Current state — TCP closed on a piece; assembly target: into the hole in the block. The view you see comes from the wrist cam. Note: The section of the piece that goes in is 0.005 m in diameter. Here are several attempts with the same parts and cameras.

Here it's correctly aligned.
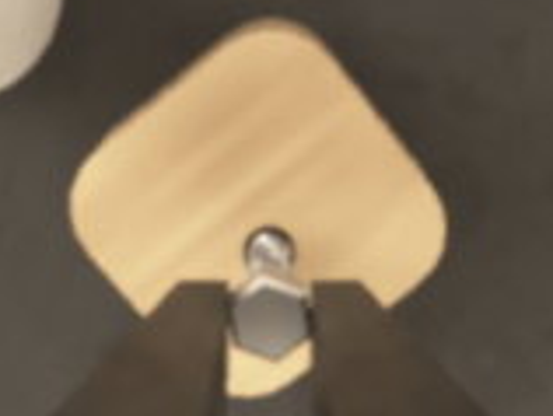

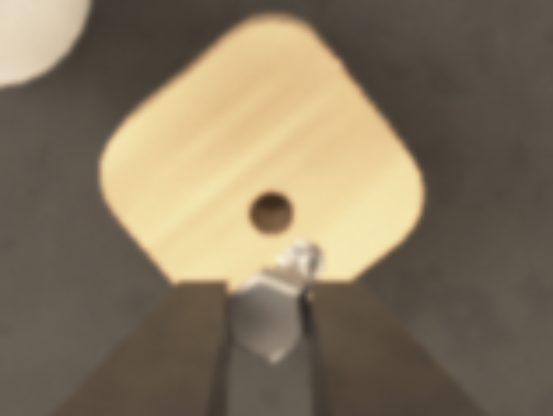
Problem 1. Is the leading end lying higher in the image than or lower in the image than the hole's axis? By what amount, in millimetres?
0.3 mm higher

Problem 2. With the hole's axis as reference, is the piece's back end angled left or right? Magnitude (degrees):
9.5° left

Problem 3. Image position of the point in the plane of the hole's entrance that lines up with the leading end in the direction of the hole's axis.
x=300, y=211

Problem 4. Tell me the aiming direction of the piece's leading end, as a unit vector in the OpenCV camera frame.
[0.16, -0.24, 0.96]
